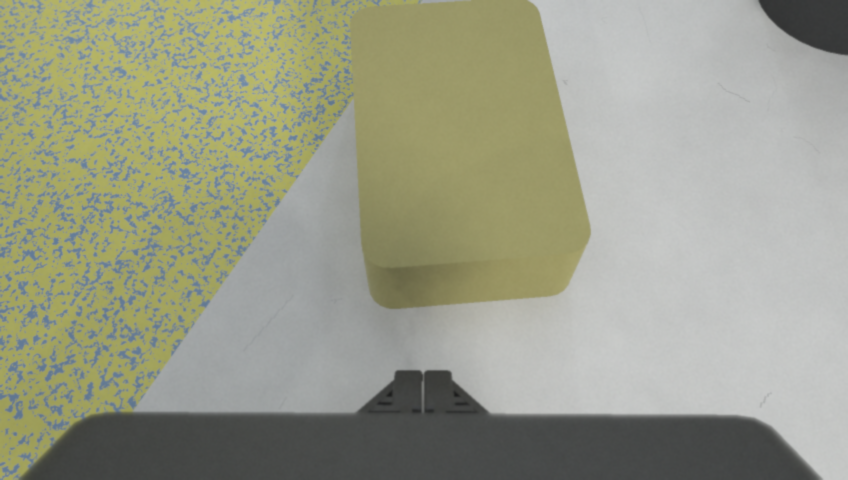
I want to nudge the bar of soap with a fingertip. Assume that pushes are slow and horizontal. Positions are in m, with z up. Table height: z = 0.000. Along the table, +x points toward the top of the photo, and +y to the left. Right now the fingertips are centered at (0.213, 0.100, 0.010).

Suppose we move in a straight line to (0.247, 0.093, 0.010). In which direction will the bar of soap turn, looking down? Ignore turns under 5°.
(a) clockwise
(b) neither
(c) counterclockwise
b

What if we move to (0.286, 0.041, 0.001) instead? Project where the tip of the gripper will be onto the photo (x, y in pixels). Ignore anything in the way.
(625, 146)

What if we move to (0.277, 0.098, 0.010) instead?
(430, 154)

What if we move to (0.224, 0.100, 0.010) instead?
(423, 341)
